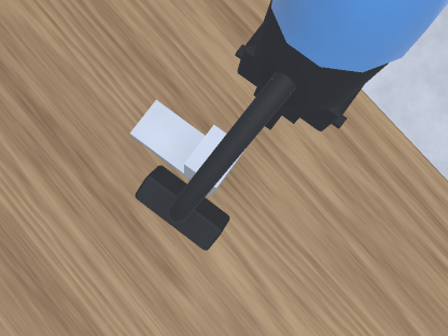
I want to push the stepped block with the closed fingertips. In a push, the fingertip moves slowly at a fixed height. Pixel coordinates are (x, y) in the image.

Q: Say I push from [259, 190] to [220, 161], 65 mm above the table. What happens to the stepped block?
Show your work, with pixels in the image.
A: In the image, it goes mostly left.
The center of mass is at [199, 155]. Projected to the push's height, it's at [200, 147].
The push's line passes through the center of mass.
Pushing left, through the center of mass, slides it with almost no turn.
Answer: It slides along with almost no turn.
